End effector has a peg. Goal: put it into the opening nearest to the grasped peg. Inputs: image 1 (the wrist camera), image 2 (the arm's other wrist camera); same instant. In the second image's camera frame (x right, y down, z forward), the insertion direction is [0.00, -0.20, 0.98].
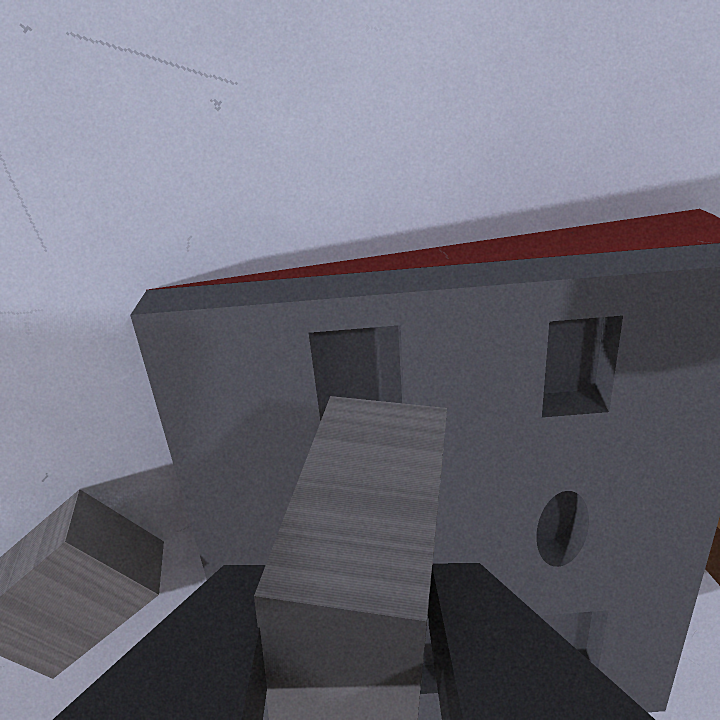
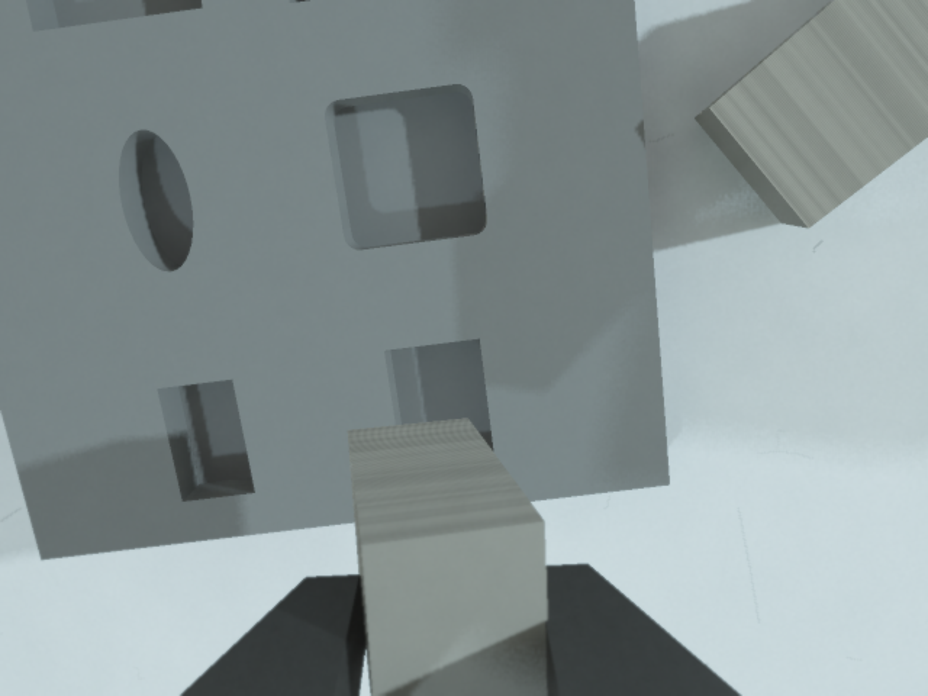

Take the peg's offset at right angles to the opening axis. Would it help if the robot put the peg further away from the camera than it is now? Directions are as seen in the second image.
No
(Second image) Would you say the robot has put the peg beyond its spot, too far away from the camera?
Yes
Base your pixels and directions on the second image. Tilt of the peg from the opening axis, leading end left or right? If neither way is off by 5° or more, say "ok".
Left
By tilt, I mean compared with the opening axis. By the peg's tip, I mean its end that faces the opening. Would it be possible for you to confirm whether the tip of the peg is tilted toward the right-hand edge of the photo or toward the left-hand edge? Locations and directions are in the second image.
It is tilted toward the left-hand edge.
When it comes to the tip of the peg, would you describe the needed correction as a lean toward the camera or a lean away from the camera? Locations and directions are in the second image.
Toward
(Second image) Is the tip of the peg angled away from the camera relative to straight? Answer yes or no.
yes
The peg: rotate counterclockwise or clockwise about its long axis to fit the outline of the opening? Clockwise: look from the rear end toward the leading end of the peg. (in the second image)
Counterclockwise
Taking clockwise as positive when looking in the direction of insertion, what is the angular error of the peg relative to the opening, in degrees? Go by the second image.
5°
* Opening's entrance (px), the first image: [359, 386]
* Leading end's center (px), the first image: [385, 470]
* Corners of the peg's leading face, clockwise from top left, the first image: [330, 396], [447, 407], [435, 536], [333, 523]
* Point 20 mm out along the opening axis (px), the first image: [363, 456]
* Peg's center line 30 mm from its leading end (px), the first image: [343, 668]
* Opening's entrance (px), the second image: [441, 412]
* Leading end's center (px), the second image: [413, 509]
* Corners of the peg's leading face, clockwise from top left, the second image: [347, 430], [468, 418], [475, 582], [360, 599]
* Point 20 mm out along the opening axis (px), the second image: [436, 454]
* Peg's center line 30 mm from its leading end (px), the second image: [457, 646]
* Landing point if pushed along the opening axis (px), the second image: [425, 437]
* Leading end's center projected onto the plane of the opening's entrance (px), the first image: [376, 366]
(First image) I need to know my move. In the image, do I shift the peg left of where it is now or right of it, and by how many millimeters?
Left of it, 3.1 mm
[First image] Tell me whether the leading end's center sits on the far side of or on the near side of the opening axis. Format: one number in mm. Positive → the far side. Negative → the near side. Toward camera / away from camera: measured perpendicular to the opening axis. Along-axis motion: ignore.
-4.0
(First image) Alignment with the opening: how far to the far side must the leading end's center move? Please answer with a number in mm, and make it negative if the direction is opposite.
4.0
